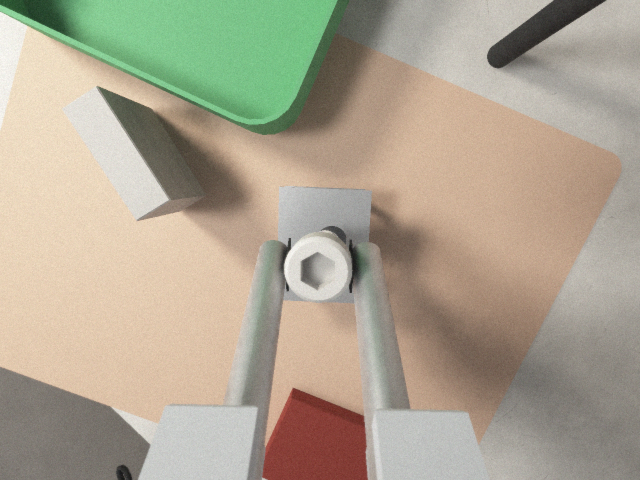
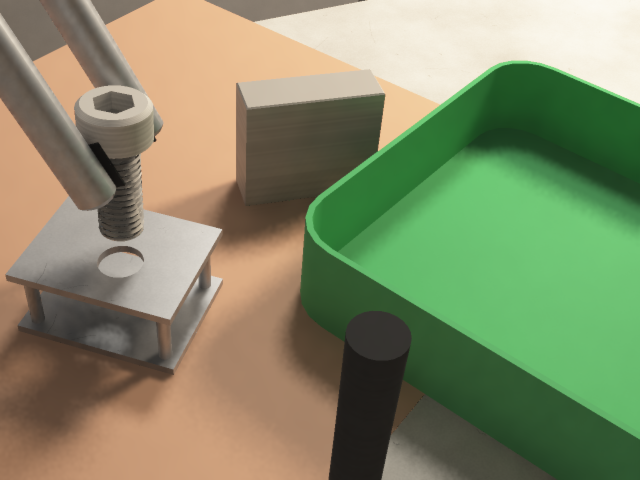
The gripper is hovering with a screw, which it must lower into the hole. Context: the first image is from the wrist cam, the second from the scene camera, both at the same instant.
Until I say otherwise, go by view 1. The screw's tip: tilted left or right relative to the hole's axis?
Right
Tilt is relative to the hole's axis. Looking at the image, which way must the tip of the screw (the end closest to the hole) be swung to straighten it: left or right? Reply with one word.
left
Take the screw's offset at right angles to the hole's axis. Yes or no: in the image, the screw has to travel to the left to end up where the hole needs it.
No
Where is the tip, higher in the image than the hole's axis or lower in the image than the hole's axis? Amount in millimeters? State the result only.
0 mm
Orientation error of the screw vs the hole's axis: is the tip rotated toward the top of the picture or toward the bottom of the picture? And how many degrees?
0°
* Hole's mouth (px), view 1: (331, 241)
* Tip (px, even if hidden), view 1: (325, 245)
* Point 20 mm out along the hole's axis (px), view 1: (332, 248)
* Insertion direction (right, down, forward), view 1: [0.01, -0.15, 0.99]
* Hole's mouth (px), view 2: (120, 261)
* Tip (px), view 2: (121, 228)
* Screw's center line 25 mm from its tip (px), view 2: (118, 170)
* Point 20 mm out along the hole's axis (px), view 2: (115, 220)
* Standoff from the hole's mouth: 13 mm
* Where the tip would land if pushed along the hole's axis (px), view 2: (124, 255)
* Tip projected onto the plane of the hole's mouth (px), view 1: (325, 240)
